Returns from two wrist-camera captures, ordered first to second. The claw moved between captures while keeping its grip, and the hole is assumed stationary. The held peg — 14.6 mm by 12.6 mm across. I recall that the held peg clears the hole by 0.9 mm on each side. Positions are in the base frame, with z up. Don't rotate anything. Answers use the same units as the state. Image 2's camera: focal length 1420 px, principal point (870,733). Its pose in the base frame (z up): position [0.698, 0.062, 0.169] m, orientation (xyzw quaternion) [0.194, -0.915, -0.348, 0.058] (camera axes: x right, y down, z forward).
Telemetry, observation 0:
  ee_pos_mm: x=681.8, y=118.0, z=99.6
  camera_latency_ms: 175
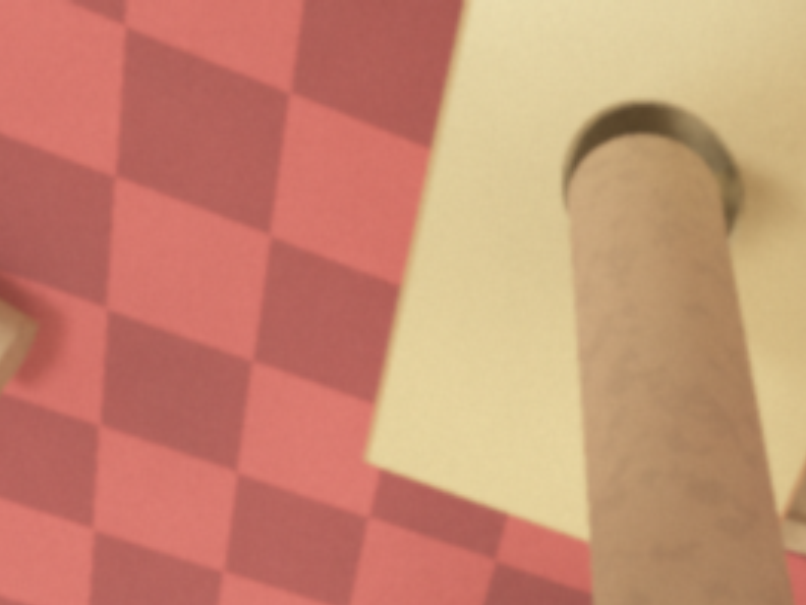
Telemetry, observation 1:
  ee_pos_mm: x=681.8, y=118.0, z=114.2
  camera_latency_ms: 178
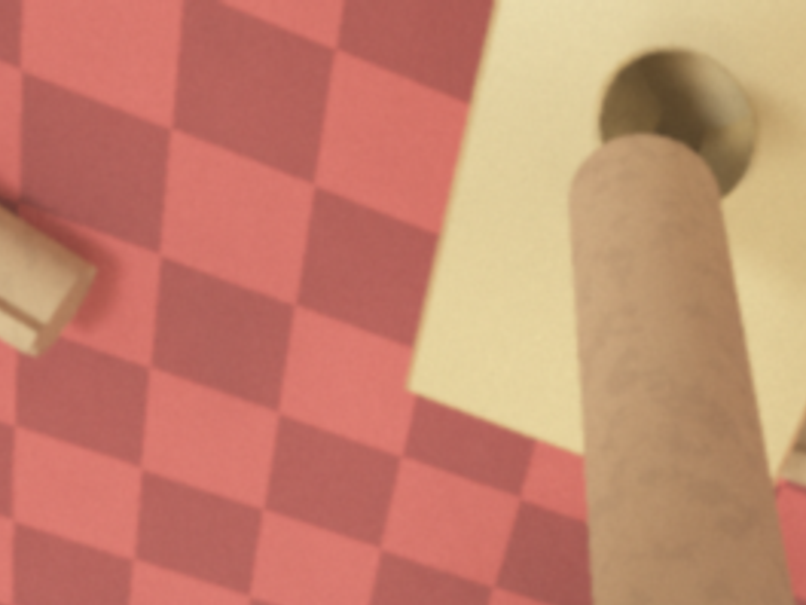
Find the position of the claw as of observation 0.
x=681.8, y=118.0, z=99.6
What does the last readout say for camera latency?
178 ms
